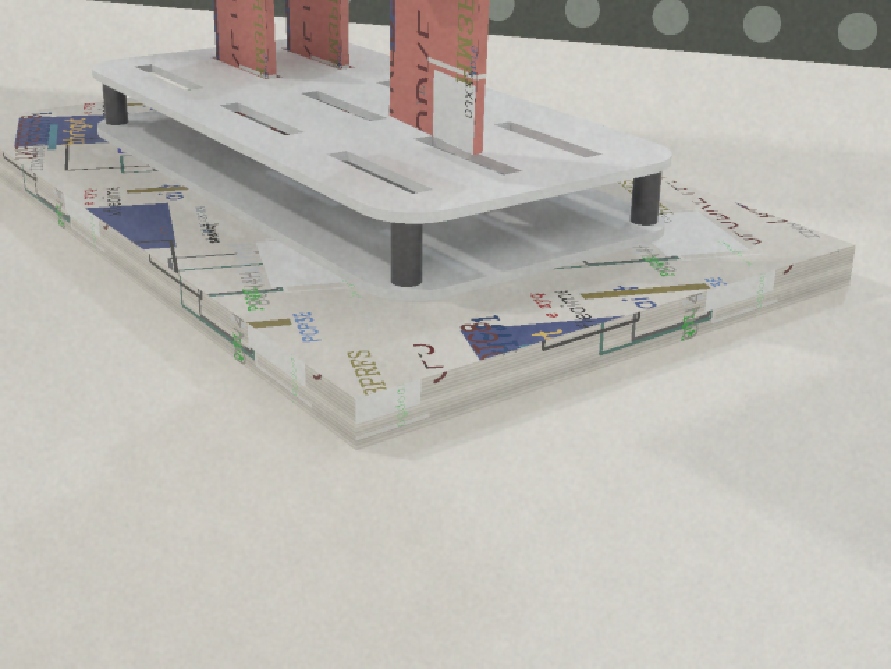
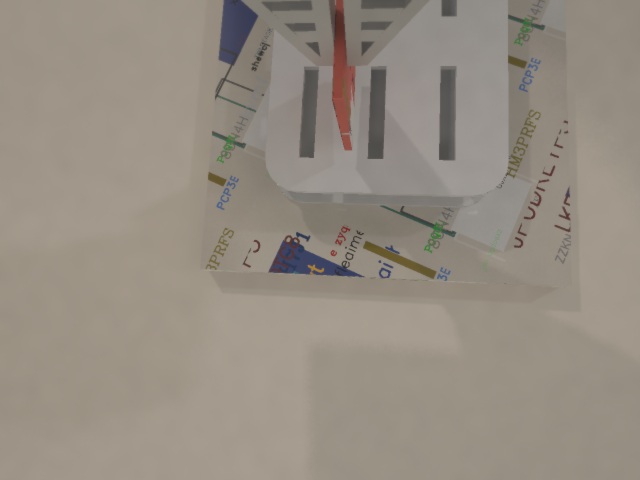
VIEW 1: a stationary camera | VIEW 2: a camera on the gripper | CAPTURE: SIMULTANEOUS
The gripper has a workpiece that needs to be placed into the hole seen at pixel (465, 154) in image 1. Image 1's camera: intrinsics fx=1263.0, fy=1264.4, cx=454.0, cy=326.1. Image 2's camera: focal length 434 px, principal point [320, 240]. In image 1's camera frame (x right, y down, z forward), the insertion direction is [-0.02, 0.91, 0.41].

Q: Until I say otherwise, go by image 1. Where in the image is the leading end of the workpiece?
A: [434, 134]
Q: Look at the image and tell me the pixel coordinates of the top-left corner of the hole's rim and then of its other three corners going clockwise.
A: [413, 138], [431, 135], [522, 171], [503, 175]
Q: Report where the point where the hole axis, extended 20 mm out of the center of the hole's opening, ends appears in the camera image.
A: [468, 38]
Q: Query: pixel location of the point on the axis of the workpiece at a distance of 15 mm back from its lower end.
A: [436, 46]
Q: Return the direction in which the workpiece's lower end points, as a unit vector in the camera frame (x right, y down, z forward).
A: [-0.03, 0.89, 0.46]
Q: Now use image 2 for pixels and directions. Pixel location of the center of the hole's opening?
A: [377, 111]
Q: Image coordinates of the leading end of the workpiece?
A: [350, 104]
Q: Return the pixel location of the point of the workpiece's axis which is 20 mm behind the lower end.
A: [344, 67]
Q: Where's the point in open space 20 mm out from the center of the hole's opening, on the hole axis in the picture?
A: [380, 73]
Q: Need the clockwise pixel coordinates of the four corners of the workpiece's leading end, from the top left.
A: [347, 60], [355, 60], [352, 150], [344, 150]
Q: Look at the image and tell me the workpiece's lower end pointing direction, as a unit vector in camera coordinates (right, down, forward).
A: [0.13, 0.09, 0.99]
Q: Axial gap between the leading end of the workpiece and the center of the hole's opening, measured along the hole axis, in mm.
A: 4.7 mm
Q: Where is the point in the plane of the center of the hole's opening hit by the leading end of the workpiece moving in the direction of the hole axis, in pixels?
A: [350, 112]
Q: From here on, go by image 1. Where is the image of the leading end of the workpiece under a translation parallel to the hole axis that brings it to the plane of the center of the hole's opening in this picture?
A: [434, 161]
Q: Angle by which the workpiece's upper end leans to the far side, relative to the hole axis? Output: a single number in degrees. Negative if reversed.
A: -3
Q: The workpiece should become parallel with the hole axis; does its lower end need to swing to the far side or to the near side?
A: near side
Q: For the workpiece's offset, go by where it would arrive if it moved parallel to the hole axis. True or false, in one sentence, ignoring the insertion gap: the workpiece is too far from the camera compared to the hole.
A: False, it is not too far from the camera.
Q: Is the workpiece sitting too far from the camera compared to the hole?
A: No
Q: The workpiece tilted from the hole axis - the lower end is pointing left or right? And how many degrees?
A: 0°
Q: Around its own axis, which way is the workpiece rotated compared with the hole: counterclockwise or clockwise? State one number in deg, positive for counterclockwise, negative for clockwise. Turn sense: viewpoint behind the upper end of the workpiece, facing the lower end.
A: 0
